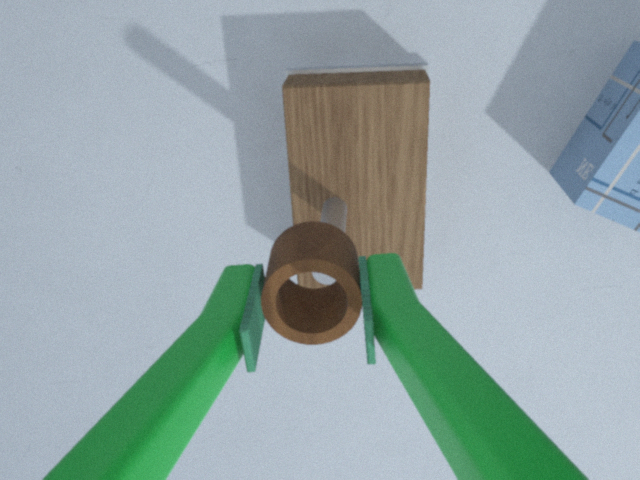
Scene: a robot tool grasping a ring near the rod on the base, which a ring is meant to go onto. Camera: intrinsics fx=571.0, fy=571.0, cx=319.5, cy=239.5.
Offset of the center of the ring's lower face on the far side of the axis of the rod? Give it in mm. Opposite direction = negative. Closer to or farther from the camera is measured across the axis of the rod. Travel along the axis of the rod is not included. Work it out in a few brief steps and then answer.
Leading end at (313, 261), rod at (327, 271)
Gap along the axis ≈ 25.8 mm
Pushed straight on, it lands at (320, 220)
Its miss has a component of 50.1 px to the near side
Scale that way ≈ 2.79 px/mm
Offset = 50.1 / 2.79 = 18.0 mm
=> -18.0
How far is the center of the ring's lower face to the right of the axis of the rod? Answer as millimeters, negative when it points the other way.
-4.3
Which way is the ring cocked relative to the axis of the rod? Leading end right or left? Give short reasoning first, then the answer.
Leading end at (313, 261)
20 mm back along its center line: (311, 301)
If it were straight, that would be at (306, 302)
The difference has a component of 4.6 px right
At about 4.21 px/mm, that's 4.6 / 4.21 = 1.1 mm
Its tail end leans asin(1.1 / 20) = 3° that way, so its leading end points left
=> Left
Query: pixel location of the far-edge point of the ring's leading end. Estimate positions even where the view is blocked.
(308, 298)
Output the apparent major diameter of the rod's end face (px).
30 px
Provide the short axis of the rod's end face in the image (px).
26 px
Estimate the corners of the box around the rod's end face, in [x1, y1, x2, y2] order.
[312, 258, 342, 284]
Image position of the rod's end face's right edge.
(342, 273)
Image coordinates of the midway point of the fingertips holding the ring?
(312, 278)
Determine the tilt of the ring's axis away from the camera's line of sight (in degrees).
28°
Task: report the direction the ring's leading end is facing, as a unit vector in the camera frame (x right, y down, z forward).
[0.02, -0.44, 0.90]
